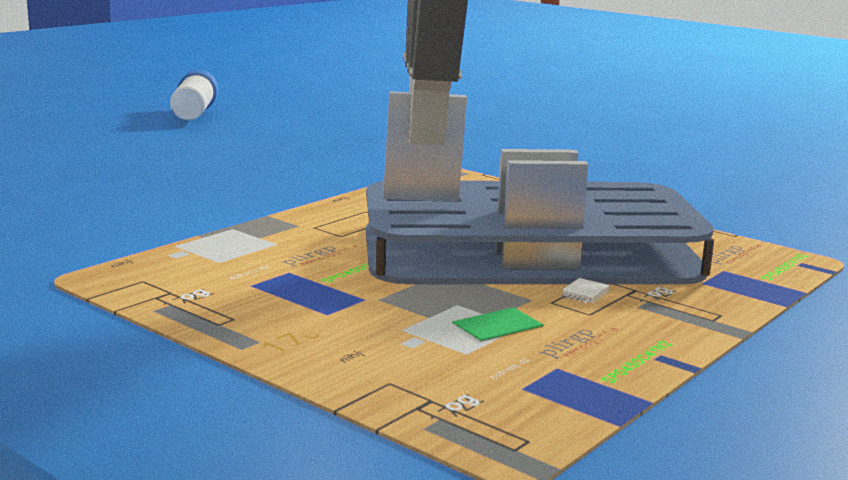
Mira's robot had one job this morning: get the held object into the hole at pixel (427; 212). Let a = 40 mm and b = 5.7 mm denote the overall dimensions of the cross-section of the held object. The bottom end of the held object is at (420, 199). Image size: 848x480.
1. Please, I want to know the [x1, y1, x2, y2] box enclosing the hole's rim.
[388, 210, 466, 214]

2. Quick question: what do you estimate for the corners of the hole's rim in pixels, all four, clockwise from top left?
(388, 210), (464, 210), (466, 214), (389, 213)

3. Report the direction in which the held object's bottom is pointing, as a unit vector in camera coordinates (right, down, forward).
[-0.07, 0.95, 0.31]

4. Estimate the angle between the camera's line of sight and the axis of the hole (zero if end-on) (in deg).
72.5

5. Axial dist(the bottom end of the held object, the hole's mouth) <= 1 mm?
No

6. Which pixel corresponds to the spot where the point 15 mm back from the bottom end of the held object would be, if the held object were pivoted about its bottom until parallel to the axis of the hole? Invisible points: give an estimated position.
(421, 172)

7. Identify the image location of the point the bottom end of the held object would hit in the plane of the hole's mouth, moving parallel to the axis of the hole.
(420, 207)

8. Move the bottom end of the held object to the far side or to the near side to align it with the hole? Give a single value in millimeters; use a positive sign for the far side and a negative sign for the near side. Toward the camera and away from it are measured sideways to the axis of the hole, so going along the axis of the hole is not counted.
-7.4

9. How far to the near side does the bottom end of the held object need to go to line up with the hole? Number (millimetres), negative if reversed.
7.4

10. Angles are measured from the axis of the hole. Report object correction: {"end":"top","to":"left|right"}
{"end":"top","to":"left"}

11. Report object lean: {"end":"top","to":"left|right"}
{"end":"top","to":"right"}

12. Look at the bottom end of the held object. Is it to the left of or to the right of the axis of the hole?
Left
